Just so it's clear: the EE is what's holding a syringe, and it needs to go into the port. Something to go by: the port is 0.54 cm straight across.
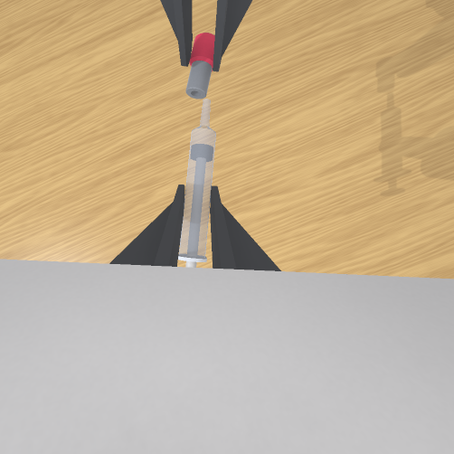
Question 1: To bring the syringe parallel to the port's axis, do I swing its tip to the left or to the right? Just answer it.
right

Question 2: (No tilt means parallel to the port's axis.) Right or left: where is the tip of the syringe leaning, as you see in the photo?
left
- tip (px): [206, 100]
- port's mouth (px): [195, 93]
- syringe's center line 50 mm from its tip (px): [197, 195]
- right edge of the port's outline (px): [201, 95]
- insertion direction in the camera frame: [0.20, -0.96, 0.18]
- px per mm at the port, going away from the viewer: 1.0
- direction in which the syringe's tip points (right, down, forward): [0.10, -0.98, 0.15]
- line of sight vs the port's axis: 61°
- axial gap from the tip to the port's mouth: 1.8 mm
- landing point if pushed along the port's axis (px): [207, 97]
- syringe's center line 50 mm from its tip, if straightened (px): [186, 193]
